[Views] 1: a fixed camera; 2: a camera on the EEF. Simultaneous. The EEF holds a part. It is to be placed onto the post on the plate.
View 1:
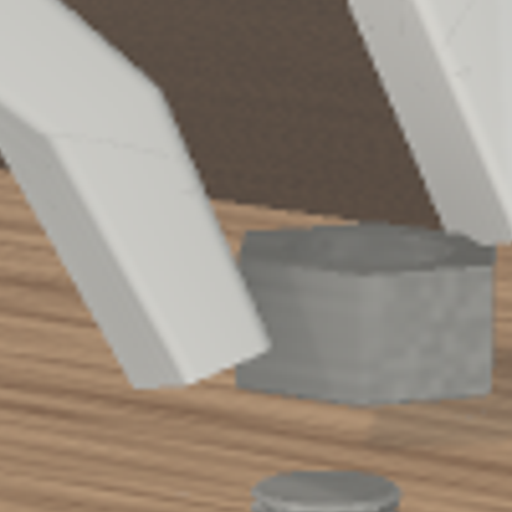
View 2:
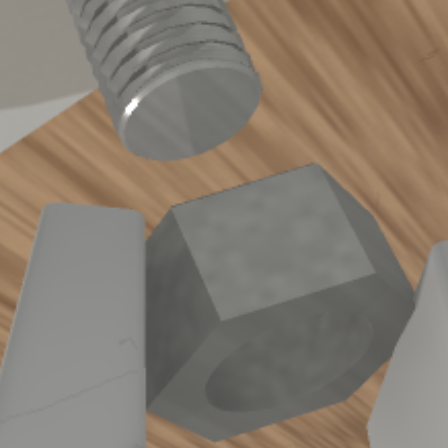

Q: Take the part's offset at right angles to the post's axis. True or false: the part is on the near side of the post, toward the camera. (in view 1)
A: True
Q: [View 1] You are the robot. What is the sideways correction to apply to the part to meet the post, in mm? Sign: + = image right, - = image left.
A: -3 mm
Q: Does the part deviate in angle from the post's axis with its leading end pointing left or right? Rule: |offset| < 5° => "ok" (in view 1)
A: ok
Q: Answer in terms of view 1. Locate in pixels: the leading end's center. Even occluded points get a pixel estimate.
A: (365, 378)
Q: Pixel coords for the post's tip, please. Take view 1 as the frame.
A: (326, 486)
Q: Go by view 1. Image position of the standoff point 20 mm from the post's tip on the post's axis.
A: (324, 184)
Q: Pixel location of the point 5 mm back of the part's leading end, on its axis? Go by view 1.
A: (366, 302)
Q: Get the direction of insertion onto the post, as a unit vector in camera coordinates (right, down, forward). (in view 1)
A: [0.03, 0.98, 0.18]
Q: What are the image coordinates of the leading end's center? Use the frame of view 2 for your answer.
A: (237, 254)
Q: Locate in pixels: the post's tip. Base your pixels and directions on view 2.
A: (191, 115)
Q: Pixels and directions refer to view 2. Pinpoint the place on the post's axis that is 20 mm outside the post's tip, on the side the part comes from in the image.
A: (304, 381)
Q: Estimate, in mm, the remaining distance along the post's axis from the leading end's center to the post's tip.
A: 8 mm
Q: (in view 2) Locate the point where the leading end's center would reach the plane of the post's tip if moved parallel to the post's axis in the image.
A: (196, 156)
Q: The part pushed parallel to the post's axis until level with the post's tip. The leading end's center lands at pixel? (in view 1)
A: (366, 502)
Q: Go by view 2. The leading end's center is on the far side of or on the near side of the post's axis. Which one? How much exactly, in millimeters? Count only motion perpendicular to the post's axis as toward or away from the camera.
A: 5 mm to the far side
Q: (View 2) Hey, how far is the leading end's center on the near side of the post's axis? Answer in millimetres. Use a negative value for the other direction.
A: -5
